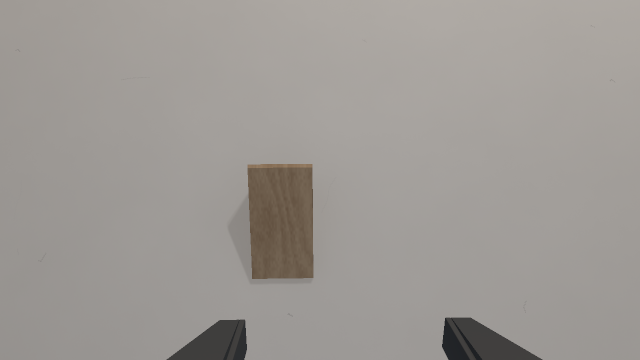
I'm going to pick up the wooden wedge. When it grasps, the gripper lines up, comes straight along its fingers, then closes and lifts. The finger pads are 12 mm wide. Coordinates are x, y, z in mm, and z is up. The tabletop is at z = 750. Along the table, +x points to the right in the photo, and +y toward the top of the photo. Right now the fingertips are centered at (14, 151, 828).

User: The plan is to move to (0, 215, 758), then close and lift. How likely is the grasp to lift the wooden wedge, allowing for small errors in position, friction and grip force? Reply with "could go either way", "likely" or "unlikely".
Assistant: could go either way
